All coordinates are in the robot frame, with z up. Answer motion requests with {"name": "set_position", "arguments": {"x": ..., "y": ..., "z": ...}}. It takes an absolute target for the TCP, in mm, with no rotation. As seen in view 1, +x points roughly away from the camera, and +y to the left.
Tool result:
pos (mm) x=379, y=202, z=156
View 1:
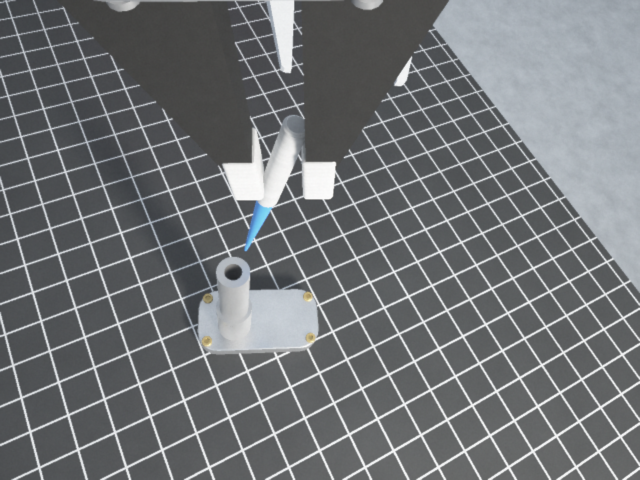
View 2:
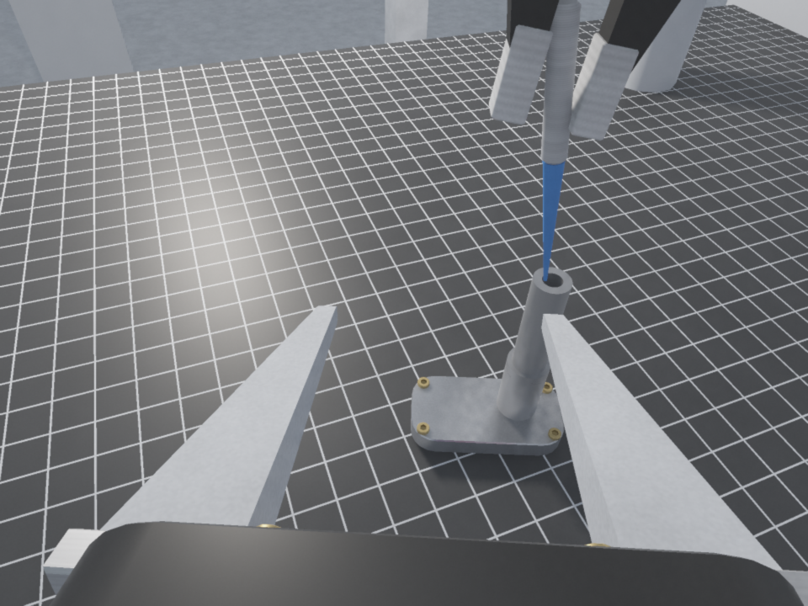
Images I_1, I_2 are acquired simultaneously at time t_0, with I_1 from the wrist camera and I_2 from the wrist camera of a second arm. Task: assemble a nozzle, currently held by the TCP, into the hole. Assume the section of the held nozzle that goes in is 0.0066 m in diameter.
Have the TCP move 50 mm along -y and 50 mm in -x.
{"name": "set_position", "arguments": {"x": 329, "y": 152, "z": 156}}
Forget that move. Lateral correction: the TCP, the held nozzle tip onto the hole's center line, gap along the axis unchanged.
{"name": "set_position", "arguments": {"x": 371, "y": 207, "z": 156}}
